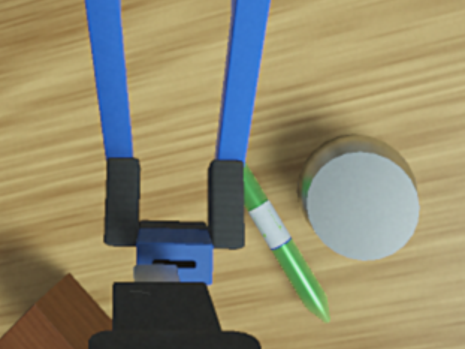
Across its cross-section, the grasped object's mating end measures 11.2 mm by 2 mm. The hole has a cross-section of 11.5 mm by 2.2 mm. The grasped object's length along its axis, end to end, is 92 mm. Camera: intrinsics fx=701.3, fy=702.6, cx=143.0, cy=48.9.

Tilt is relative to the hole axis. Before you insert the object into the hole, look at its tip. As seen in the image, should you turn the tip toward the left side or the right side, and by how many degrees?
The right side, 4.4 degrees

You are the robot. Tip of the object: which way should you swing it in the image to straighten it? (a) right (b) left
a

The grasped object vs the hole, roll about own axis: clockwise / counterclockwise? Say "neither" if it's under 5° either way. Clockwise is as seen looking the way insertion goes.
neither

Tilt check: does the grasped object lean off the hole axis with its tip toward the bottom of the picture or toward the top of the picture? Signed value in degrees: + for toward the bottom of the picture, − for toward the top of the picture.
-7.0

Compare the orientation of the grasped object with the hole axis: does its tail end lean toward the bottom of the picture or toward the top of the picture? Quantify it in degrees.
down, 7.0°

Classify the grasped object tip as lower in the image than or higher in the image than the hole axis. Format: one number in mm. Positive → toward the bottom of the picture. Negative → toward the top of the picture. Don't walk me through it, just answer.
0

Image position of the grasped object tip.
x=154, y=268

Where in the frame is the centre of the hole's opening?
x=174, y=264

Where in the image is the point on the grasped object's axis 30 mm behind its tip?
x=164, y=324

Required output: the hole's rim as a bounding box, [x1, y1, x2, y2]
[151, 259, 196, 269]

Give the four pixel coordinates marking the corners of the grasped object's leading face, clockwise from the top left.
x=133, y=264, x=175, y=264, x=175, y=272, x=133, y=271

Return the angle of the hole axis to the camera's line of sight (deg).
14.6°

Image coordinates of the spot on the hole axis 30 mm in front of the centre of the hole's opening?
x=176, y=301

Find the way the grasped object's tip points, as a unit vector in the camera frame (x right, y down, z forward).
[-0.05, -0.08, 1.00]

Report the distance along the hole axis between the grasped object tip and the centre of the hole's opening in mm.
Hard to tell when looking along the axis: roughly 0 to 12 mm. A side view would help.

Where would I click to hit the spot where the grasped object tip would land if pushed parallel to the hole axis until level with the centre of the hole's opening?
x=154, y=265

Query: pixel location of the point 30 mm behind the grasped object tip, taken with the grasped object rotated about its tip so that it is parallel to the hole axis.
x=153, y=307

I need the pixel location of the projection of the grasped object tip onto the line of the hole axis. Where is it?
x=174, y=267
